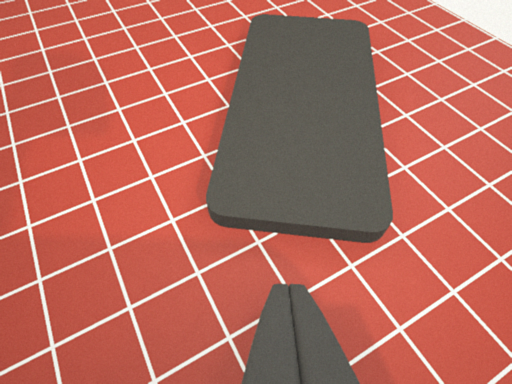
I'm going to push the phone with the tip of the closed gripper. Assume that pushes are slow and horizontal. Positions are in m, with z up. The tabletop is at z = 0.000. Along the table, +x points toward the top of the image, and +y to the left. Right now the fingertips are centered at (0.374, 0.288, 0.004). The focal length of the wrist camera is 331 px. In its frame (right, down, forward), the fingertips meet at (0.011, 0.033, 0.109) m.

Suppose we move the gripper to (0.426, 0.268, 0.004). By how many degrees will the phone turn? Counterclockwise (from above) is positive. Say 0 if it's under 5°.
7

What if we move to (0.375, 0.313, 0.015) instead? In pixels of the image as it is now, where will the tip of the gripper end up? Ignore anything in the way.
(206, 274)
